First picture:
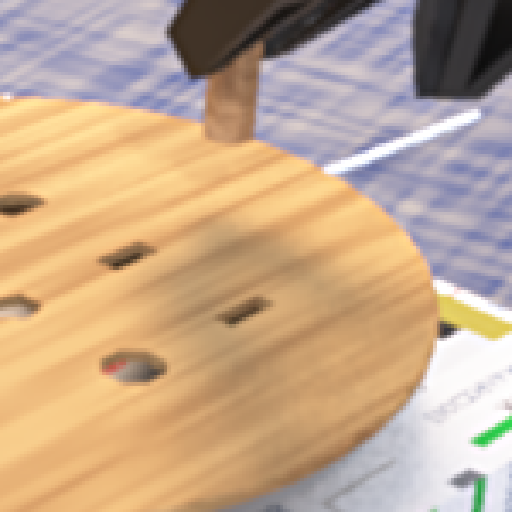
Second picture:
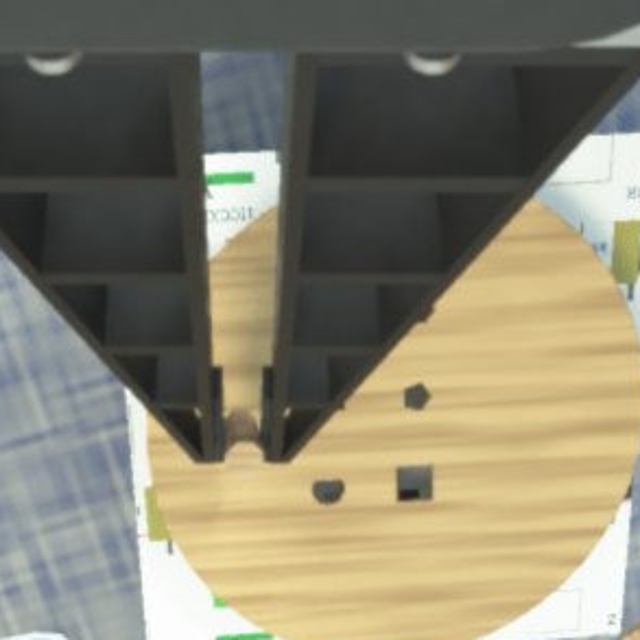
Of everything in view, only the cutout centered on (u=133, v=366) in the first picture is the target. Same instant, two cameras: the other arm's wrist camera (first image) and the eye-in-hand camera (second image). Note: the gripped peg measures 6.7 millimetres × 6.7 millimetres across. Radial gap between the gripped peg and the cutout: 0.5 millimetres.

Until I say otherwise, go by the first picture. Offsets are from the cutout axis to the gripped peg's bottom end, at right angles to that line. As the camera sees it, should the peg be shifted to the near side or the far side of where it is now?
the near side
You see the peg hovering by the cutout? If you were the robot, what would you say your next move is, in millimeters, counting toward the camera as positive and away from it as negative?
+43.2 mm
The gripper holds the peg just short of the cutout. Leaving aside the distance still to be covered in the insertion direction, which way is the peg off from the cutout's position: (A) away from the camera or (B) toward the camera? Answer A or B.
A
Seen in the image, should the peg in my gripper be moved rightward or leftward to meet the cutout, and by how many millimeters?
Leftward, 10.1 mm
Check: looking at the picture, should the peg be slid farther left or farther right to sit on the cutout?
Farther left
